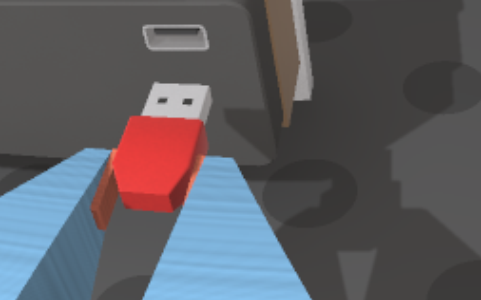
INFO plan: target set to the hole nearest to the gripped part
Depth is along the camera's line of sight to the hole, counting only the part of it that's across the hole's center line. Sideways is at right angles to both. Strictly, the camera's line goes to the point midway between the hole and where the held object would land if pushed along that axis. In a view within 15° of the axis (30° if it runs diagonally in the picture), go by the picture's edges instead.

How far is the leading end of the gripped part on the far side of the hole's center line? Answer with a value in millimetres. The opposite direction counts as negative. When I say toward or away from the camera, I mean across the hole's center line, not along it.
5.1
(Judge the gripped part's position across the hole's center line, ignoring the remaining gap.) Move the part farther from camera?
No
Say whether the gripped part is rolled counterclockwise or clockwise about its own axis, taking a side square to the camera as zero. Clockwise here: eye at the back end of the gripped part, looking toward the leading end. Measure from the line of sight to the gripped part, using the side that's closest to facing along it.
counterclockwise
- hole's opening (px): [175, 37]
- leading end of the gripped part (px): [183, 91]
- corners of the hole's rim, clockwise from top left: [144, 27], [201, 27], [206, 47], [149, 47]
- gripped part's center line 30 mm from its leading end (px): [147, 197]
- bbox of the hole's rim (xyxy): [144, 27, 206, 47]
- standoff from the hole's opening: 9.4 mm
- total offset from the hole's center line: 7.5 mm
